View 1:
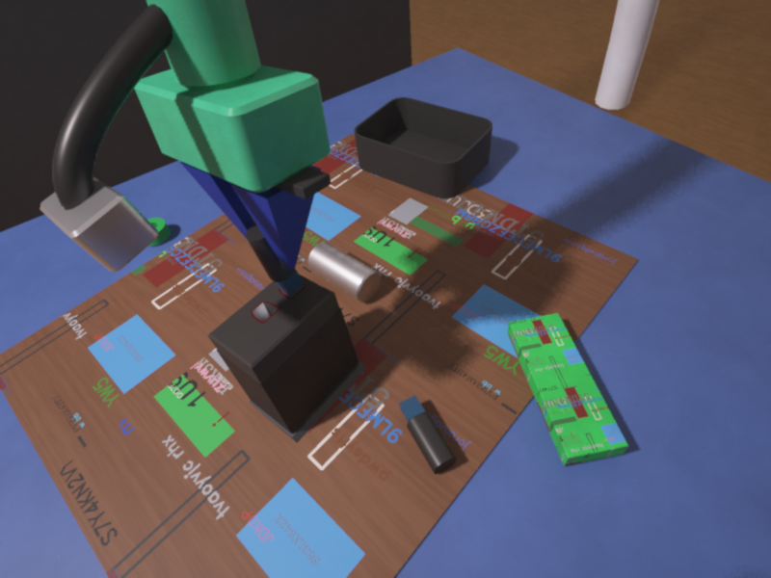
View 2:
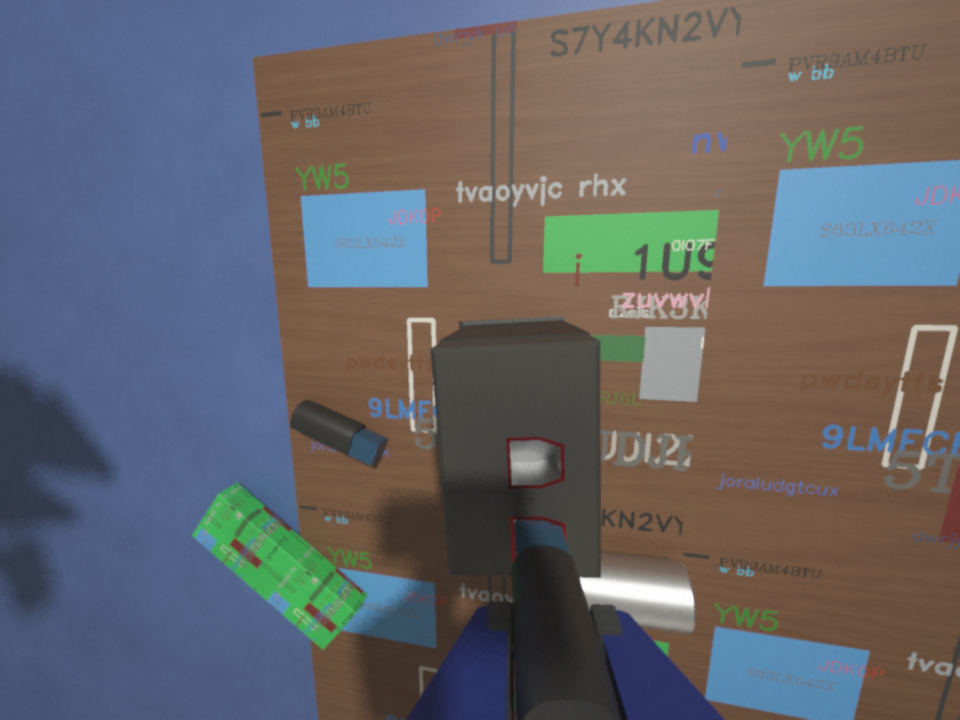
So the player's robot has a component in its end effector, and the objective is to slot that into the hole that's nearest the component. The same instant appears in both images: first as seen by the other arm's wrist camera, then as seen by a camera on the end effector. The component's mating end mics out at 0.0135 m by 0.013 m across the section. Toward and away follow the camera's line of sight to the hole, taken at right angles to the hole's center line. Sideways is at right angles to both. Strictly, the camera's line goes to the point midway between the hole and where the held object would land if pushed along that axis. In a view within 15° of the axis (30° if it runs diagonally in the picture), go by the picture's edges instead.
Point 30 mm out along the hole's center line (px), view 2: (548, 636)
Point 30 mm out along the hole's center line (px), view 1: (277, 254)
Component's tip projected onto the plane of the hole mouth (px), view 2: (538, 540)

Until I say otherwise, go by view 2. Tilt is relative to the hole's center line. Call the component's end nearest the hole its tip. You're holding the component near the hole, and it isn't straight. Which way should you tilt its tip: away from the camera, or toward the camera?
toward

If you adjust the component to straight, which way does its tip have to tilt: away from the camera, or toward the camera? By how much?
Toward the camera, 4 degrees
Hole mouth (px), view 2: (538, 540)
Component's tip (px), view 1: (290, 287)
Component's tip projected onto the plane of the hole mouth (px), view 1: (291, 288)

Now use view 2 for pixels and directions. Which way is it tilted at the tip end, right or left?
left

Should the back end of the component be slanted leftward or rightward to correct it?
It should be slanted leftward.
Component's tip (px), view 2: (538, 541)
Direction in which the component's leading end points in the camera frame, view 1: [0.22, 0.66, 0.72]
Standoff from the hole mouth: 0.6 mm
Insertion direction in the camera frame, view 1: [0.15, 0.69, 0.70]

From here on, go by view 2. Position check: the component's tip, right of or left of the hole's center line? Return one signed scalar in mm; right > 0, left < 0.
0.0
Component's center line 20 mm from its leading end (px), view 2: (546, 593)
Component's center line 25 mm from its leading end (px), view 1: (276, 261)
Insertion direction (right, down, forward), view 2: [0.09, -0.17, 0.98]
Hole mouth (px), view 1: (291, 288)
